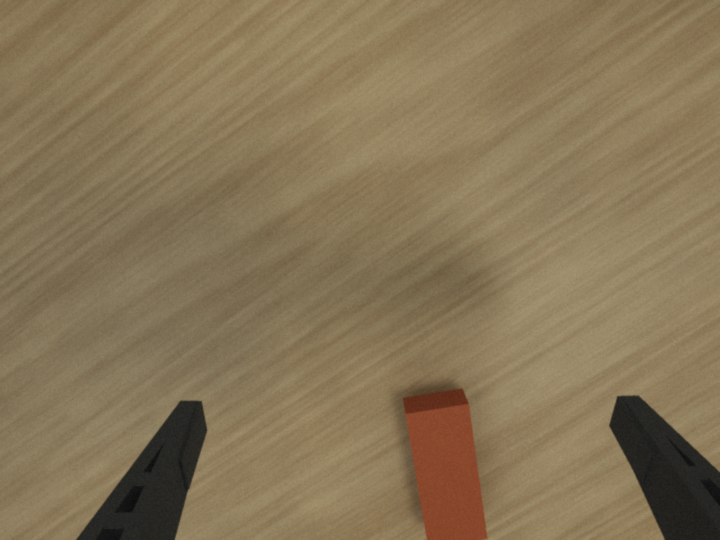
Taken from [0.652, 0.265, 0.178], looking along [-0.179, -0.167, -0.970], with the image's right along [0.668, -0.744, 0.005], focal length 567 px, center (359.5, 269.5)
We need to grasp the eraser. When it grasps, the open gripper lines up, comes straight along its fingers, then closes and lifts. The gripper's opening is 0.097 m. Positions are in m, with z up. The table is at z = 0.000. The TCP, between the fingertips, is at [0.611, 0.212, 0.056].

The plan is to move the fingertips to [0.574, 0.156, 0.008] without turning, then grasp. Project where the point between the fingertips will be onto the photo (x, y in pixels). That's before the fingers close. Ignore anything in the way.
[439, 513]

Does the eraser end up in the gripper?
Yes.

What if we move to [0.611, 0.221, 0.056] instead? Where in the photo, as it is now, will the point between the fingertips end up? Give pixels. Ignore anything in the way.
[381, 390]

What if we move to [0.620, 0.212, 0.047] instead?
[430, 371]
